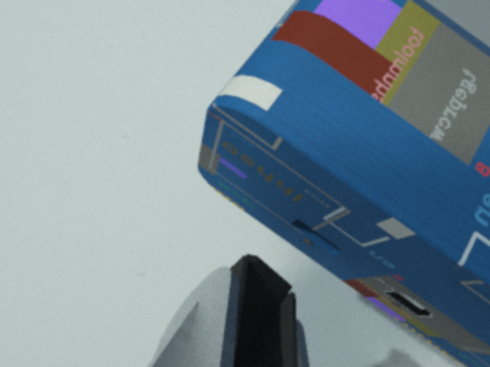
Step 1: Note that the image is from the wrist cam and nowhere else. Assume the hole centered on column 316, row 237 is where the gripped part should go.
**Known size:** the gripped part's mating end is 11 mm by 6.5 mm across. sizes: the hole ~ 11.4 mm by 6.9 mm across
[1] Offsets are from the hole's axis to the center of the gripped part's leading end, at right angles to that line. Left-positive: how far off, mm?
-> 4.7 mm

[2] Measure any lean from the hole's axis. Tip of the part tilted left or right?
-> Right

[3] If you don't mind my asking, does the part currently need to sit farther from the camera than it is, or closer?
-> closer
